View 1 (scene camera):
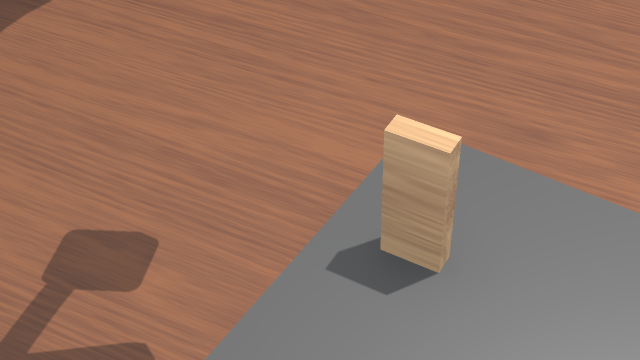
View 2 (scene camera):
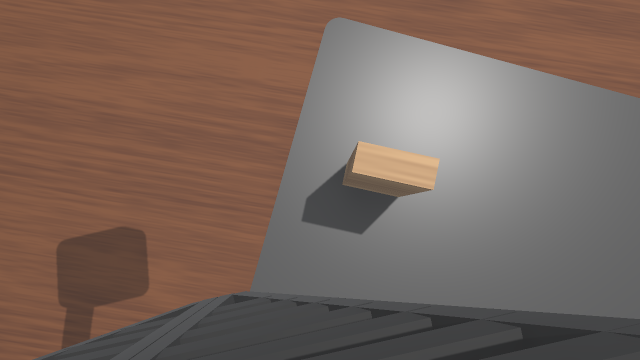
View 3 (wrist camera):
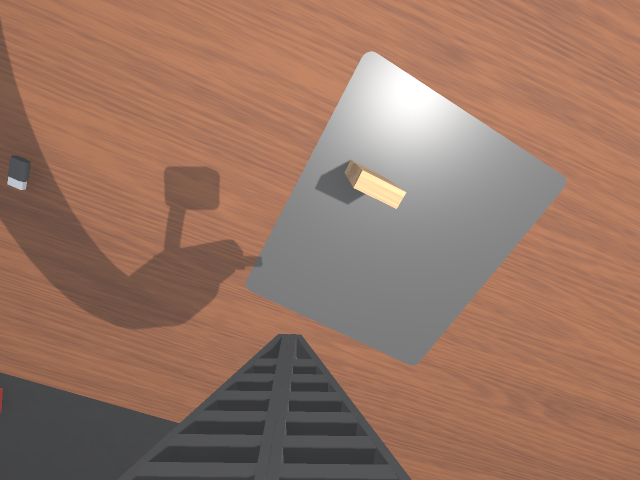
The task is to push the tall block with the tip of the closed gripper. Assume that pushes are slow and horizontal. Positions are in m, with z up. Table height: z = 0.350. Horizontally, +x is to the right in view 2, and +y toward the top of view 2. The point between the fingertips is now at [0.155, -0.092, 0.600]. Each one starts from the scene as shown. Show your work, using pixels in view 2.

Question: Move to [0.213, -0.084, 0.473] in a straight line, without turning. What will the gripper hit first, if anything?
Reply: Path of the gripper's tip: [225, 327] to [421, 235]
Height above the table: 0.250 m to 0.123 m
Nothing is in the way.
Answer: Nothing

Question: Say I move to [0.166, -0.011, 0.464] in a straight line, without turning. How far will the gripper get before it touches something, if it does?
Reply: Path of the gripper's tip: [225, 327] to [312, 73]
Height above the table: 0.250 m to 0.114 m
Nothing is in the way.
Answer: All the way
